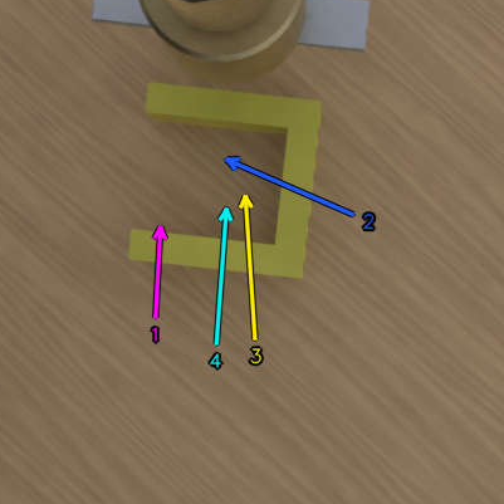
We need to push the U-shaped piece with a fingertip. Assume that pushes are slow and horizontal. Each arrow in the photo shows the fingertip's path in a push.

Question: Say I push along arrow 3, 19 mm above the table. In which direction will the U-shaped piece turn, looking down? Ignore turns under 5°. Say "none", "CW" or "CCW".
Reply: none
